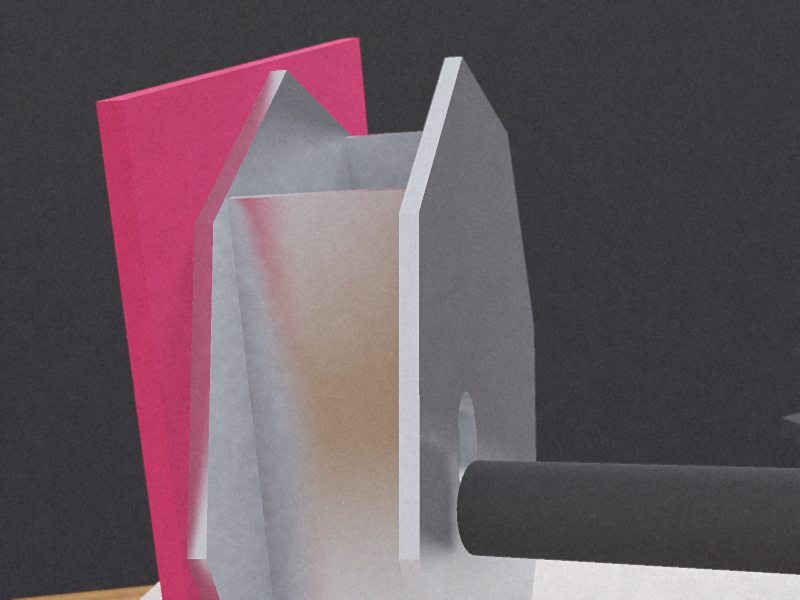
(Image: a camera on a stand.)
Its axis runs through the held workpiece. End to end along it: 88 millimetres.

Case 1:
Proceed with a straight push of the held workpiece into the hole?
No. Tilt the held workpiece's rear end 2.1° toward the top of the picture and 14.9° to the far side, pivoting on its tip. Move the held workpiece 12.5 mm toward the top of the picture and 5.1 mm to the far side. Then slide it straight in.
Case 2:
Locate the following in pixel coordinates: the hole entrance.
[467, 446]
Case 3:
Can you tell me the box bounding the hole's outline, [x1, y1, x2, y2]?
[456, 392, 477, 502]
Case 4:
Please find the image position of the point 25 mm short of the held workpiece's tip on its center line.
[592, 512]
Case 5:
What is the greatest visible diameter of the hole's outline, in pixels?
110
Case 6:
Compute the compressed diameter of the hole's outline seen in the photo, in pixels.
20
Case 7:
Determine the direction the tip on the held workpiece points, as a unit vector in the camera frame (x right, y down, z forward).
[-0.88, 0.03, 0.47]
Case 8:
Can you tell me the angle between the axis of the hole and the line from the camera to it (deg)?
79.5
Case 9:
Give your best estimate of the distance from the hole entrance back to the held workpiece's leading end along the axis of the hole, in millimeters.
2.8
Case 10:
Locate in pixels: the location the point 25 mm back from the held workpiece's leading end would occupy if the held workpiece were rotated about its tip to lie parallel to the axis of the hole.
[600, 507]
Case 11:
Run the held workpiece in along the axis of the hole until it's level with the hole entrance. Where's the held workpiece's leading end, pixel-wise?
[463, 507]
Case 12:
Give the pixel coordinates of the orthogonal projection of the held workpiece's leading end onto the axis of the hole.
[480, 446]
